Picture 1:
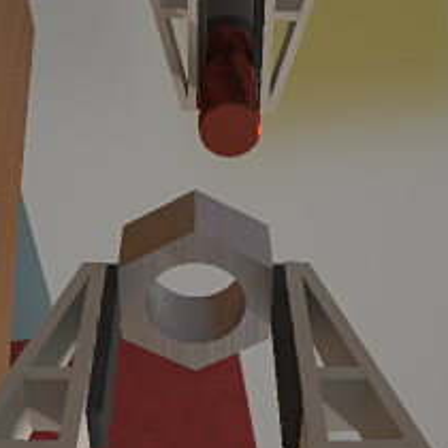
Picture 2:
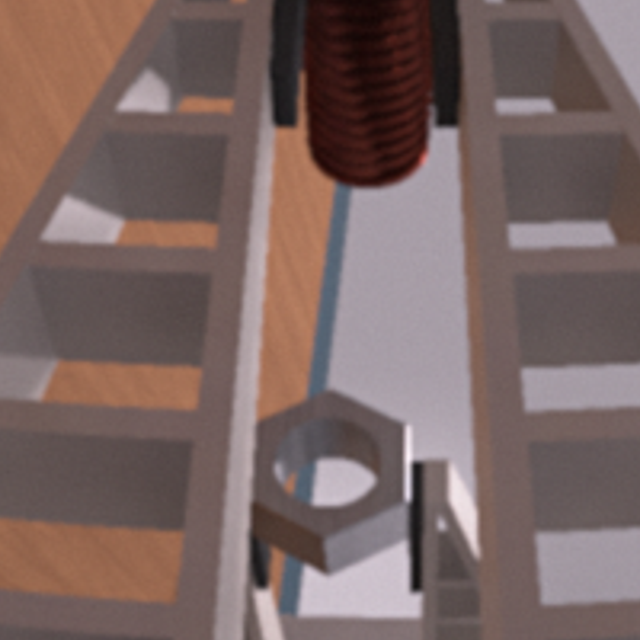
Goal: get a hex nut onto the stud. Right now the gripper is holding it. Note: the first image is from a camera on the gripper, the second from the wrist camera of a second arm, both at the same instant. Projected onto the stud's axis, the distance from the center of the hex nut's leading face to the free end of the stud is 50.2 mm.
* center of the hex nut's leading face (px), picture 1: x=196, y=259
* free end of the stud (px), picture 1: x=229, y=131
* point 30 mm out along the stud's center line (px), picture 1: x=230, y=217
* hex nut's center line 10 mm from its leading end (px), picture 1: x=195, y=303
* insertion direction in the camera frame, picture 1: [0.03, -0.55, 0.83]
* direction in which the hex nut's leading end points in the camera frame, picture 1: [0.01, -0.54, 0.84]
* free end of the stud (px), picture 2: x=368, y=147
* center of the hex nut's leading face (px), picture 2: x=328, y=461
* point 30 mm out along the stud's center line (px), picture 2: x=369, y=327
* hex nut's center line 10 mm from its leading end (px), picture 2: x=331, y=499
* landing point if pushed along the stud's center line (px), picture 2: x=313, y=192
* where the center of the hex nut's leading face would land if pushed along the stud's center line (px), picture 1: x=202, y=102
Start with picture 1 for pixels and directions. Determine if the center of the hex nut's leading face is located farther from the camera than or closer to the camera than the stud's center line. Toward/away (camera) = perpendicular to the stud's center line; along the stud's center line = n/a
closer
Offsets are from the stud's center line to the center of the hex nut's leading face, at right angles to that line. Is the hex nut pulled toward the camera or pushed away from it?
pulled
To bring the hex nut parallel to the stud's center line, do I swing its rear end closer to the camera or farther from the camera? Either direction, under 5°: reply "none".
none
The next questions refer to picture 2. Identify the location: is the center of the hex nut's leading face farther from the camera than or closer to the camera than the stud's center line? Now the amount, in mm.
closer, 6 mm
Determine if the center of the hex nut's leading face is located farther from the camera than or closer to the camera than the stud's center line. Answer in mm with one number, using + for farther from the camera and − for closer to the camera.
-6
